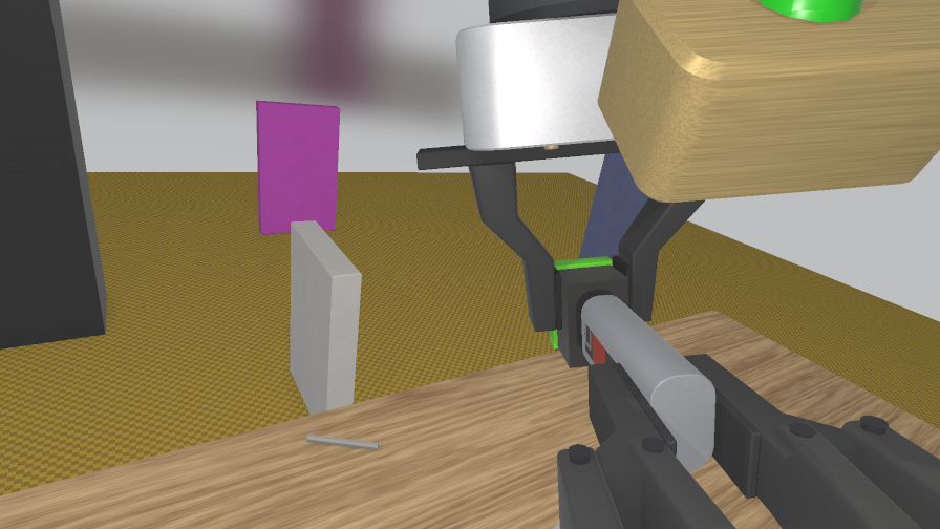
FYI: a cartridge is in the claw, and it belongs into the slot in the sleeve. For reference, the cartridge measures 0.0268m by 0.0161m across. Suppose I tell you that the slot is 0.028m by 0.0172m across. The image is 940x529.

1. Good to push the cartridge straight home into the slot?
Yes. It's lined up and straight, so guide it straight in.
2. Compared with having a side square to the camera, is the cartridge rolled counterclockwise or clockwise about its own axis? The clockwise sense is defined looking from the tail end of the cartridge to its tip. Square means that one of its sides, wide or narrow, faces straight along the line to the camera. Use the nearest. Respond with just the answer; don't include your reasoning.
Clockwise
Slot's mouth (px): (598, 324)
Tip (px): (603, 329)
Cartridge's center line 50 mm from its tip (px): (657, 394)
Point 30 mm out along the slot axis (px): (625, 357)
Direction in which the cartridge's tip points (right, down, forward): [-0.04, -0.23, 0.97]
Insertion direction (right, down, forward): [-0.04, -0.23, 0.97]
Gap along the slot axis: 5.7 mm
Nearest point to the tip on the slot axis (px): (603, 330)
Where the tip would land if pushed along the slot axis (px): (598, 324)
